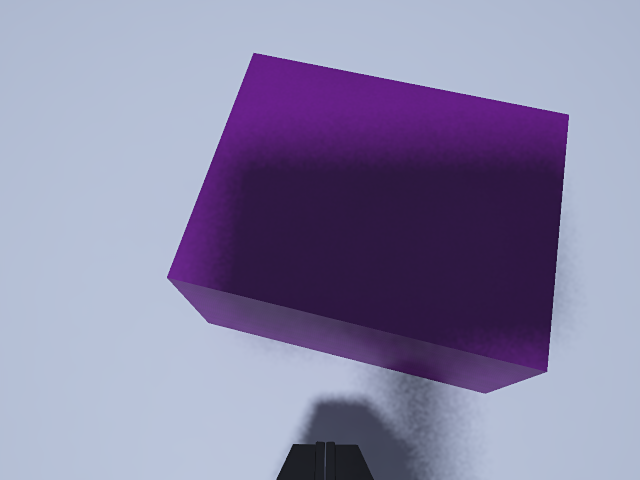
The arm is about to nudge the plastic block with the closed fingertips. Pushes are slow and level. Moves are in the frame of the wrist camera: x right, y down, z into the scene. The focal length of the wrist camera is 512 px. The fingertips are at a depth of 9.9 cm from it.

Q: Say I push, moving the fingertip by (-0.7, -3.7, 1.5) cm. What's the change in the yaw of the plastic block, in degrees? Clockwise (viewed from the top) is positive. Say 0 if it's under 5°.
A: 16

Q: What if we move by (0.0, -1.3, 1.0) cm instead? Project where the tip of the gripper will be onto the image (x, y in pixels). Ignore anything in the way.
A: (324, 376)
